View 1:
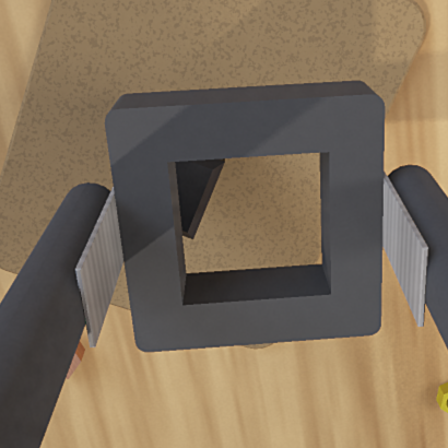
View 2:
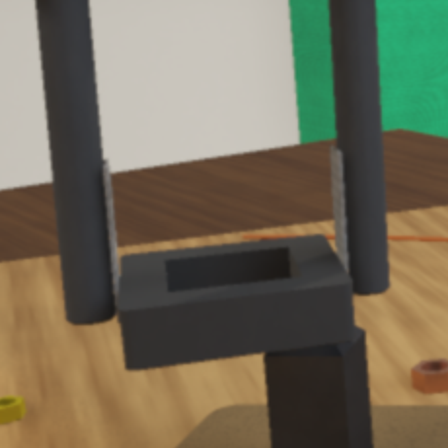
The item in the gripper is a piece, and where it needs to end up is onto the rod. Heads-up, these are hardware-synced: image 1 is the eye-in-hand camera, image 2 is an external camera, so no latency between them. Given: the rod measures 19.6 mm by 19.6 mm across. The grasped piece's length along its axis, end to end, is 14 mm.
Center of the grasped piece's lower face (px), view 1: x=250, y=205
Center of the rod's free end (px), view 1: x=165, y=189
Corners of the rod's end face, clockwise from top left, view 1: x=142, y=143, x=212, y=169, x=187, y=232, x=119, y=208
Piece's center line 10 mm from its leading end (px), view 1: x=252, y=223
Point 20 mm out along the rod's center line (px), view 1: x=156, y=225
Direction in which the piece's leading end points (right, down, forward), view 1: [-0.07, -0.36, 0.93]
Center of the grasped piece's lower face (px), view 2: x=237, y=323
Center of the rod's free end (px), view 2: x=315, y=335
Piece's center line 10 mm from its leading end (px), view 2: x=233, y=284
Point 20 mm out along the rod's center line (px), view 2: x=309, y=257
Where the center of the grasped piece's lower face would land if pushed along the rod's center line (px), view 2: x=238, y=341
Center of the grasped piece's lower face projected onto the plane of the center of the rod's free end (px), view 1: x=249, y=197
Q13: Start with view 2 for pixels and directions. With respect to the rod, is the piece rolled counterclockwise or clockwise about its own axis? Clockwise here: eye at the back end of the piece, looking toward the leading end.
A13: Counterclockwise
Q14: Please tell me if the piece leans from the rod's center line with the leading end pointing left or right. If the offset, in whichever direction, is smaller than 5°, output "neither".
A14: neither
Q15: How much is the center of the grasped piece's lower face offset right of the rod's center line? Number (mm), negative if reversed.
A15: -18.1
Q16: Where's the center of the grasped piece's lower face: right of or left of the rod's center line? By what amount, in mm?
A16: Left, 18.1 mm
